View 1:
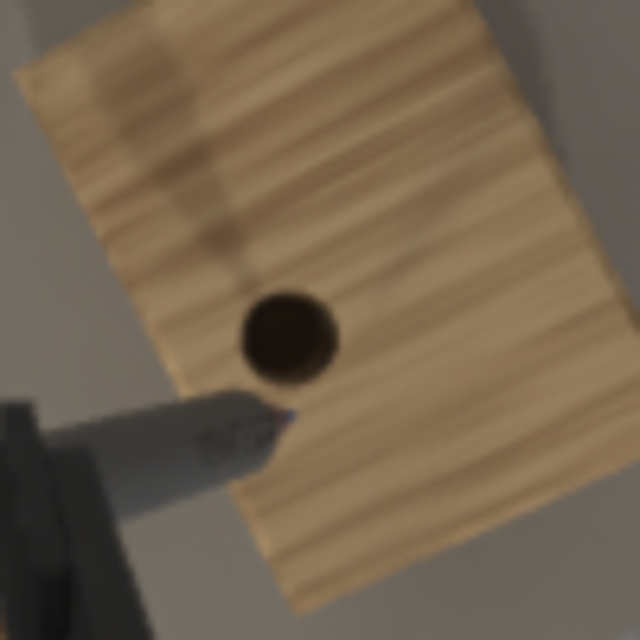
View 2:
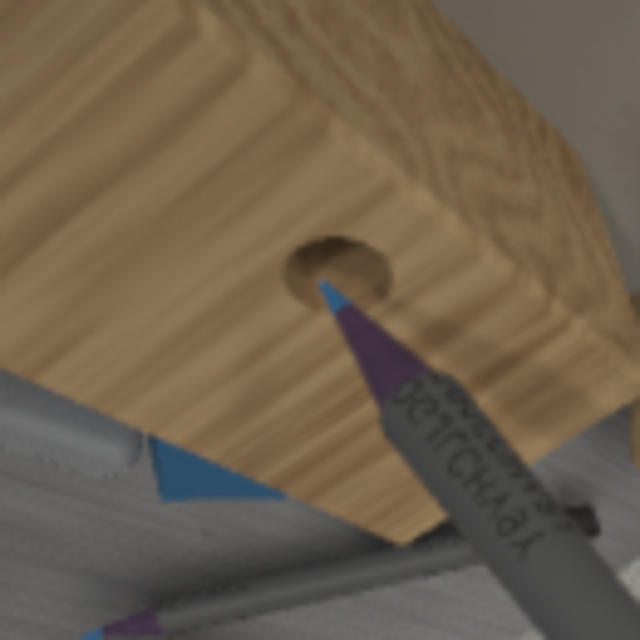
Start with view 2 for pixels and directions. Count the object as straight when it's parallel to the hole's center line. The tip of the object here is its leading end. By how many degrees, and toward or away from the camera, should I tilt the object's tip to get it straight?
5.6 degrees, toward the camera.
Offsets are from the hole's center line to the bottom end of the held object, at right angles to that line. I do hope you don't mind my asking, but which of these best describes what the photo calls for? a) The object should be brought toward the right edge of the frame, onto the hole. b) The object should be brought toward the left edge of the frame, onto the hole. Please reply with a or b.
a
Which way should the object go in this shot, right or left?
It should go right.
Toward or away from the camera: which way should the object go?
Away from the camera
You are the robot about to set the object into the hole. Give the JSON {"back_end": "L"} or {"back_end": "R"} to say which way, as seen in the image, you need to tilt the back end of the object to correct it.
{"back_end": "L"}
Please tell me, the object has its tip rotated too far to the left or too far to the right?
Too far to the left.
